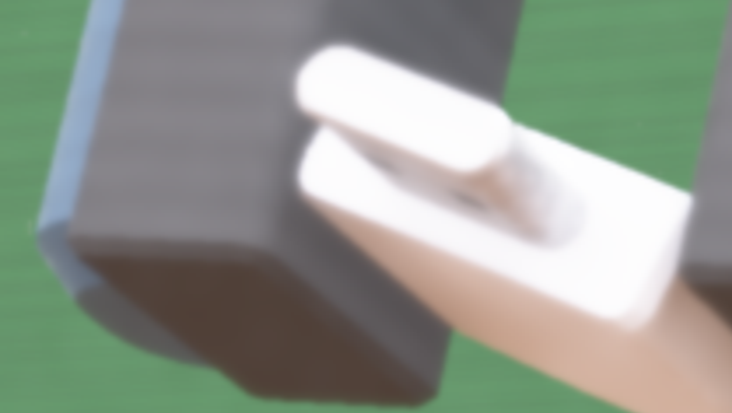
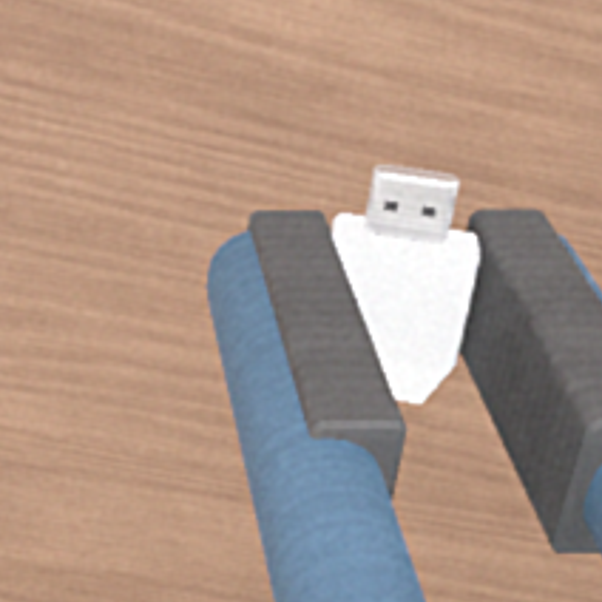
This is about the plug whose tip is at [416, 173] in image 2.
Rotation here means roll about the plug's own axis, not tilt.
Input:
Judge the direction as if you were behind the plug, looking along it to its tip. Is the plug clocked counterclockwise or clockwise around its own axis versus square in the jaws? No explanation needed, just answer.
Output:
Counterclockwise
